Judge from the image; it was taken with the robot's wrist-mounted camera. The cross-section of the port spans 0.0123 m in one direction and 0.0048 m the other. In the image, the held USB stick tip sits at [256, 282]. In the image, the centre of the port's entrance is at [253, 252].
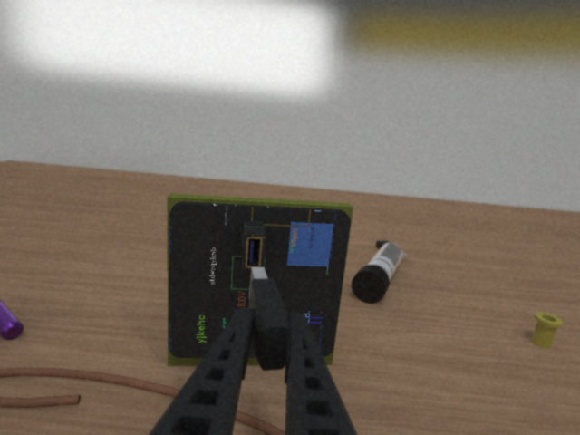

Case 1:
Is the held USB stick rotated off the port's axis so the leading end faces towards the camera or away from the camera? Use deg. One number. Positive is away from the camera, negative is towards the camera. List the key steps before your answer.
If it were straight, the held USB stick would be seen about 26° from end-on
It's seen about 28° from end-on
Its tail end leans 28 - 26 = 2° away from the camera, so its leading end points towards the camera
So: -2

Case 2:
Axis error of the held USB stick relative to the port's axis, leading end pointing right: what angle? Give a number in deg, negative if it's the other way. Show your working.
Leading end at [256, 282]
30 mm back along its center line: [270, 331]
If it were straight, that would be at [260, 331]
The difference has a component of 9.4 px right
At about 3.62 px/mm, that's 9.4 / 3.62 = 2.6 mm
Its tail end leans asin(2.6 / 30) = 5° that way, so its leading end points left
So: -5
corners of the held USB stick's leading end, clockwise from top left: [251, 266], [264, 267], [261, 297], [248, 298]
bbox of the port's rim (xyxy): [247, 238, 260, 266]
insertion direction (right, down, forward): [-0.12, -0.28, 0.95]
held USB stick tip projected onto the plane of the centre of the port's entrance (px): [253, 252]
